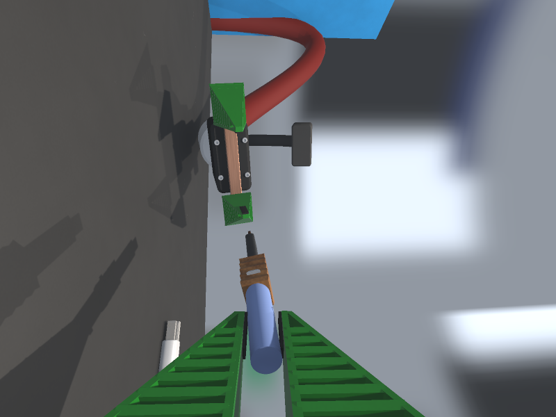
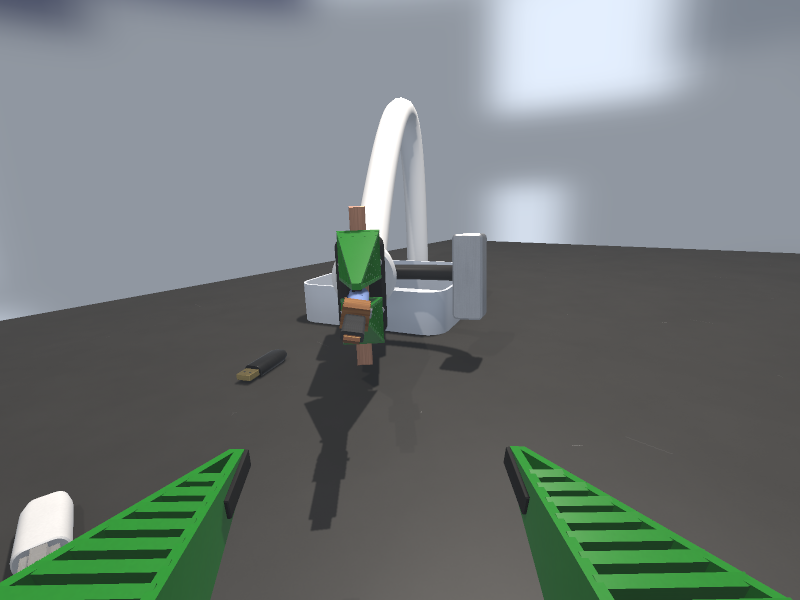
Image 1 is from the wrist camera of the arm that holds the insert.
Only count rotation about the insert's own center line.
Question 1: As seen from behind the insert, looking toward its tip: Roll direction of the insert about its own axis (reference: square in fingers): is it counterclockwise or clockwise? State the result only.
counterclockwise

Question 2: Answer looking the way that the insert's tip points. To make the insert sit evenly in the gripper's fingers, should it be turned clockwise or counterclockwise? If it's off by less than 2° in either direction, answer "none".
clockwise
